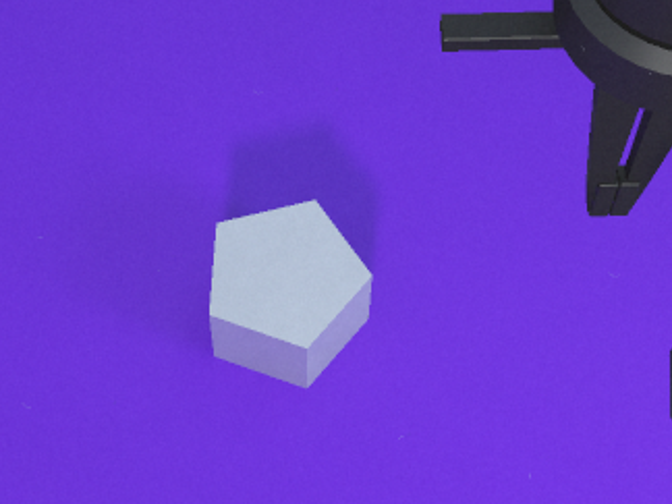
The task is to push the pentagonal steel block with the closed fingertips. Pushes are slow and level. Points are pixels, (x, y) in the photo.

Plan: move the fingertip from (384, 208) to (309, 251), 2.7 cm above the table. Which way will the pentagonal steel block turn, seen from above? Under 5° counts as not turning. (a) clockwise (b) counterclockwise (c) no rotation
b
